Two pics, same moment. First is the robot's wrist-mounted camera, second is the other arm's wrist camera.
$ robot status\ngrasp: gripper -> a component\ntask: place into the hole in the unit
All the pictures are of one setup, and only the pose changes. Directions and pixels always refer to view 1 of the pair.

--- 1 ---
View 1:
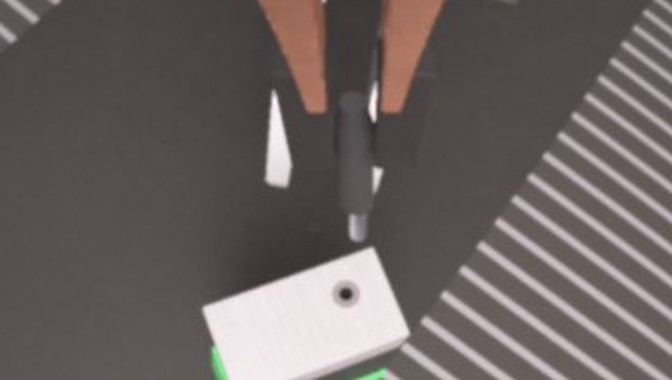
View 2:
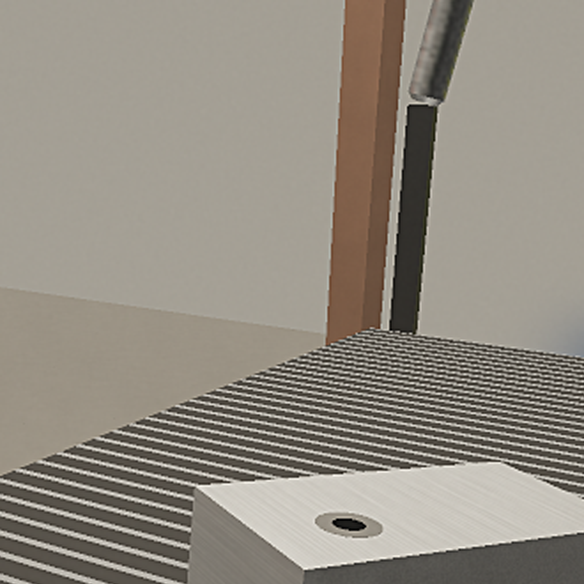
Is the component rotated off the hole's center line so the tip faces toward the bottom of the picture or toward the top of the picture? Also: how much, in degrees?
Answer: 7° down
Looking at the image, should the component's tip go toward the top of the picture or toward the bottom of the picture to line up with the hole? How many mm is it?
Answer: 3.1 mm down
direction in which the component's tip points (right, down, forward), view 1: [0.02, 0.51, 0.86]

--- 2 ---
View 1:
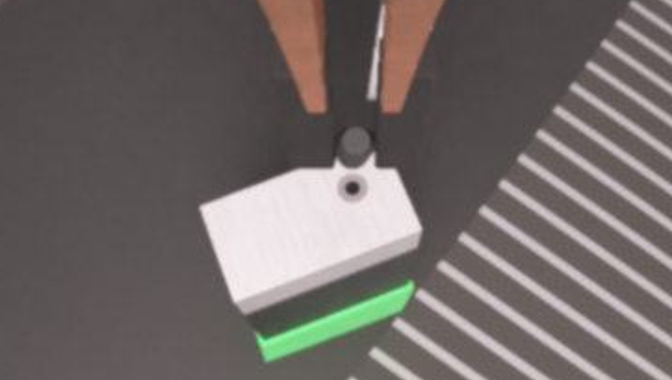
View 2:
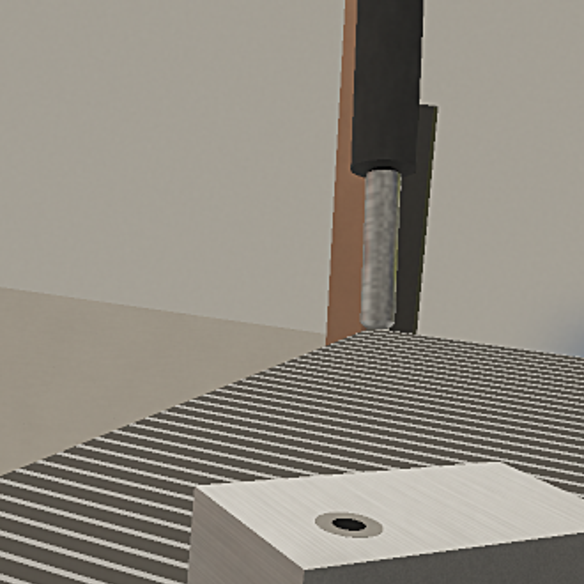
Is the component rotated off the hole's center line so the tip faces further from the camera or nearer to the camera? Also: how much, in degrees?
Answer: 17° further
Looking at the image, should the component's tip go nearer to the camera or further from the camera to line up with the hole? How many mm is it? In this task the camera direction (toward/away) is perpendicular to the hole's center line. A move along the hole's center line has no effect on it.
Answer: 0.0 mm
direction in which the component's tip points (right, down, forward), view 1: [-0.03, 0.05, 1.00]

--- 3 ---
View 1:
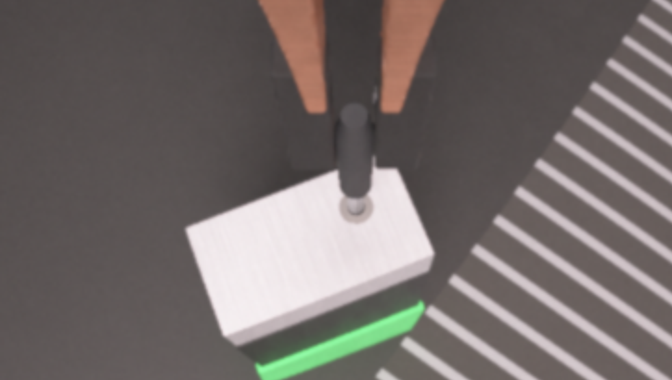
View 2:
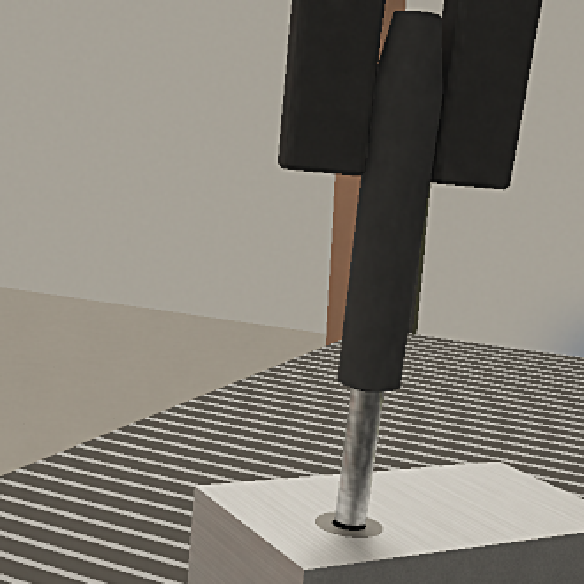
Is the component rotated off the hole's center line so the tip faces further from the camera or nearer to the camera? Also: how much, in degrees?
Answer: 1° nearer
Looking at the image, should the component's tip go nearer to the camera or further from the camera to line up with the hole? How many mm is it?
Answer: 0.1 mm nearer
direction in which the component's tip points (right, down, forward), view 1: [0.00, 0.35, 0.94]

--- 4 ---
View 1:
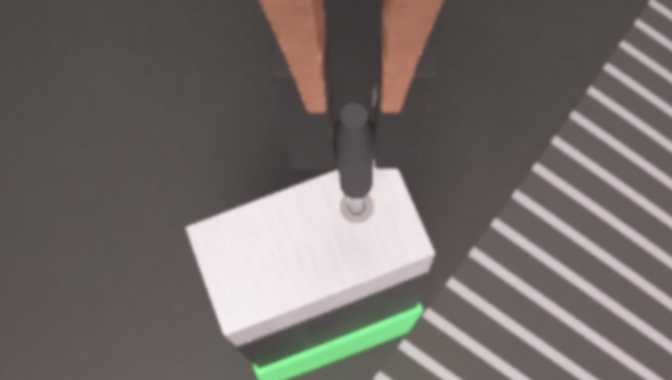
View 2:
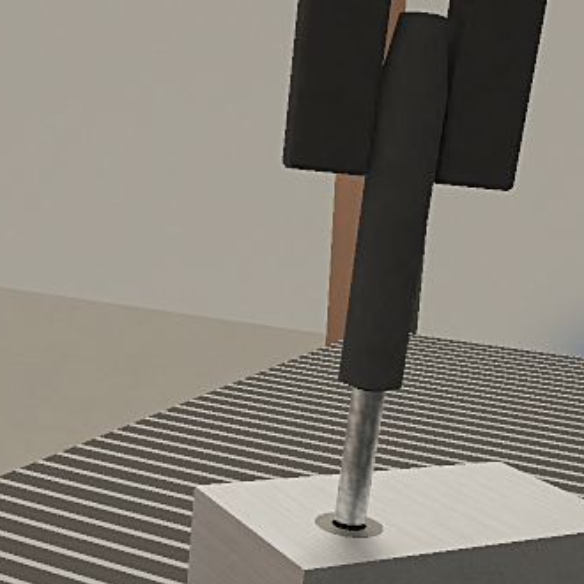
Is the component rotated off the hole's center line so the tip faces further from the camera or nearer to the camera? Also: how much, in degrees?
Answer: 0°
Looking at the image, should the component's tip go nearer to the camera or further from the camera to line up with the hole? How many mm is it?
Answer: 0.0 mm
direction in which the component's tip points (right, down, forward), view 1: [0.01, 0.35, 0.94]

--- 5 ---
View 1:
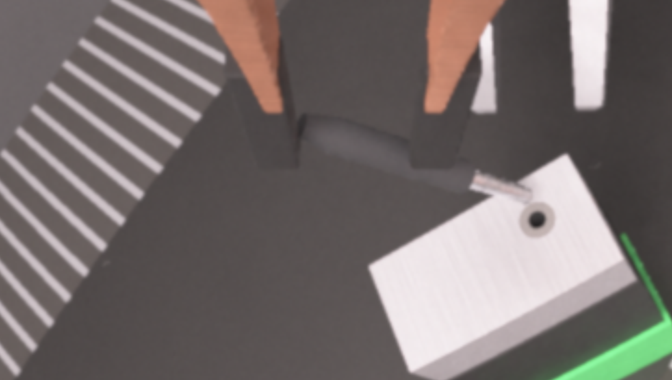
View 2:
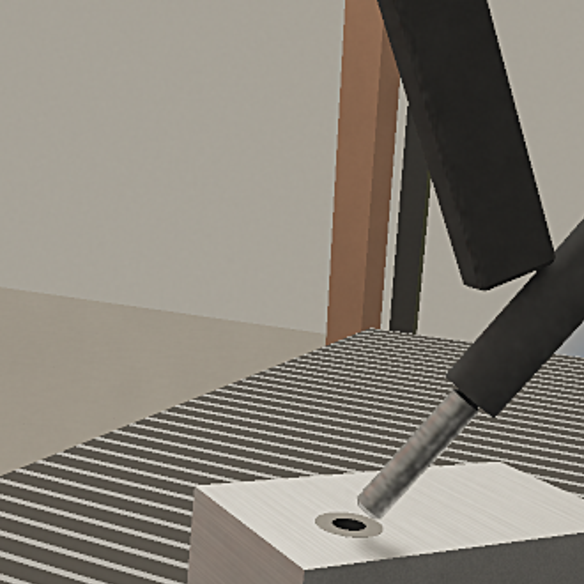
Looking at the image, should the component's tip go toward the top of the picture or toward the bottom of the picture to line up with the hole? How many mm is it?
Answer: 4.6 mm down
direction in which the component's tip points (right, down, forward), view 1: [0.86, 0.27, 0.43]
